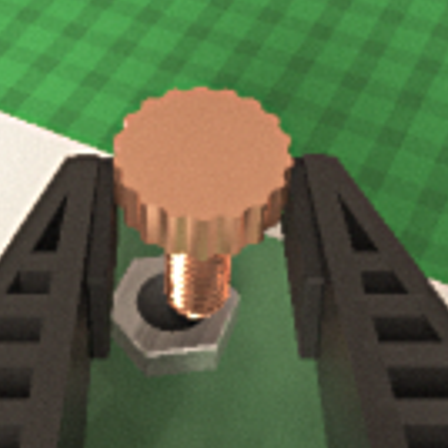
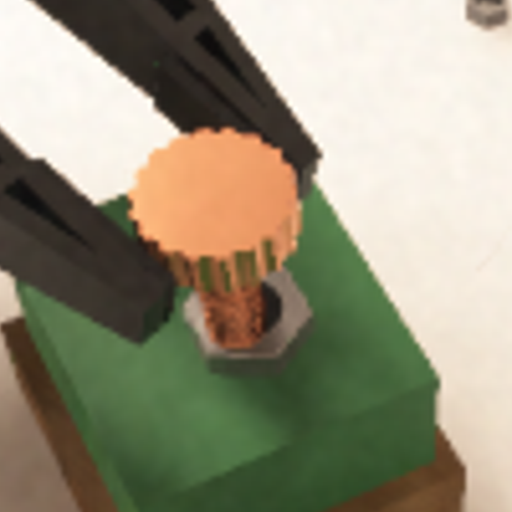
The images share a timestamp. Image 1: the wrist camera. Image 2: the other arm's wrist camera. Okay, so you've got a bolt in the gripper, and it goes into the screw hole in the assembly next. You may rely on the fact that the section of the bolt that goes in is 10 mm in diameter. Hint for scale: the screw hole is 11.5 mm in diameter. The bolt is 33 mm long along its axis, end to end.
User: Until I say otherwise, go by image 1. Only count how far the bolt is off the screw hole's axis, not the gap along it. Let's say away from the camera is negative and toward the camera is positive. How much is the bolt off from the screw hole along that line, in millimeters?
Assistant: -1.4 mm
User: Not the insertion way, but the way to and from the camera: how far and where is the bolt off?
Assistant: 1.4 mm too far from the camera
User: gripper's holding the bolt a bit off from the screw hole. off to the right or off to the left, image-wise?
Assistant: to the right
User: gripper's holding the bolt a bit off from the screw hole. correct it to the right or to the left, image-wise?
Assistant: to the left
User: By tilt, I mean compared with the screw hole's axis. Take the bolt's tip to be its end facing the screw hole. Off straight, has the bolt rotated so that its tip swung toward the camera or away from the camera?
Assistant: Away from the camera
